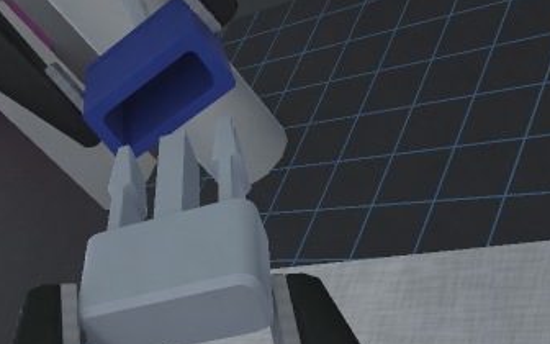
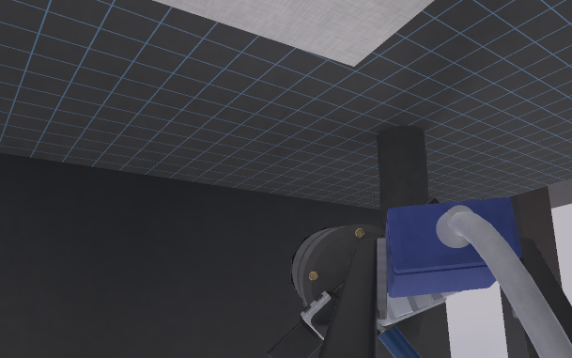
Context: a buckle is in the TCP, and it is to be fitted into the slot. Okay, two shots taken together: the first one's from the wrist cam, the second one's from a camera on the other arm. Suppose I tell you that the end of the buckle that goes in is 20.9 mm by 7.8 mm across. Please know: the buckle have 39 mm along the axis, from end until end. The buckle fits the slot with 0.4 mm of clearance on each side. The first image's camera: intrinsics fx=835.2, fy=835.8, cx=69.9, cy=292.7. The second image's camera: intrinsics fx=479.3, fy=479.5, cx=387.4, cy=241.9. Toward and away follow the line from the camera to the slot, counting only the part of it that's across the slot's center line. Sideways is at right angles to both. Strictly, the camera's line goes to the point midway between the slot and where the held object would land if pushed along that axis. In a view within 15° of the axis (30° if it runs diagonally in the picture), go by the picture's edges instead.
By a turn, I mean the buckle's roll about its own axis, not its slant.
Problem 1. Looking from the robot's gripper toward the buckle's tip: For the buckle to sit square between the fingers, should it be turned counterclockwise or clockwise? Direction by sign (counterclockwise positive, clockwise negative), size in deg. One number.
-22
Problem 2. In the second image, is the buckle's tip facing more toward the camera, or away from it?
toward
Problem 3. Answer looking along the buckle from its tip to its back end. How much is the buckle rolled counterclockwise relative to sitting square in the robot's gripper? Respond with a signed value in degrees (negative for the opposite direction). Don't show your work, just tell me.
-22
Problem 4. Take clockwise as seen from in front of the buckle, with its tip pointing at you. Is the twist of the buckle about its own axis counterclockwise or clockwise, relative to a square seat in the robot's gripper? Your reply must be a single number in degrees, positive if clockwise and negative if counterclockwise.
22
